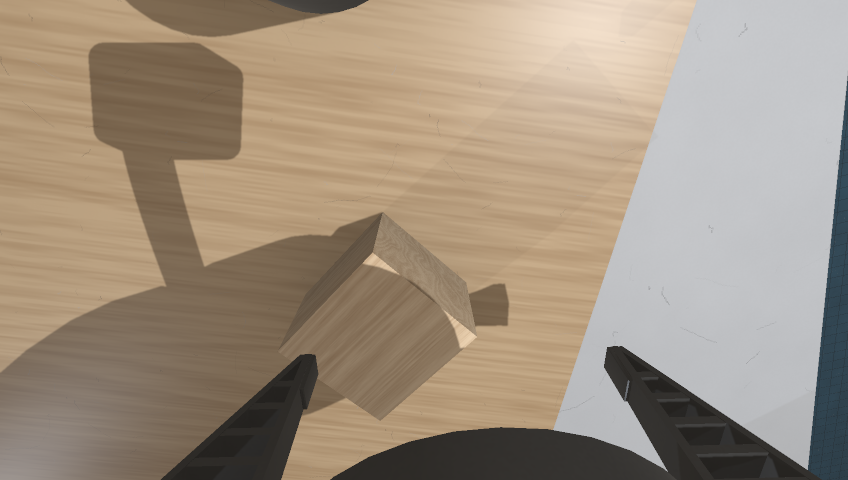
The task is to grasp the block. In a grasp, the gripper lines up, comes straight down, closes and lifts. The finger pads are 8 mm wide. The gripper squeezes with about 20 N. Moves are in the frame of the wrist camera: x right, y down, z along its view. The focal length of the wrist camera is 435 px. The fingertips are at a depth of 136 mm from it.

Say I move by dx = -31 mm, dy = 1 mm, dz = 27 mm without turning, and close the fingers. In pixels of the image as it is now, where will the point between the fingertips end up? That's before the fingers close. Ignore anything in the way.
(372, 342)

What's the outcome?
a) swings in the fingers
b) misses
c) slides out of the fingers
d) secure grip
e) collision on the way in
d
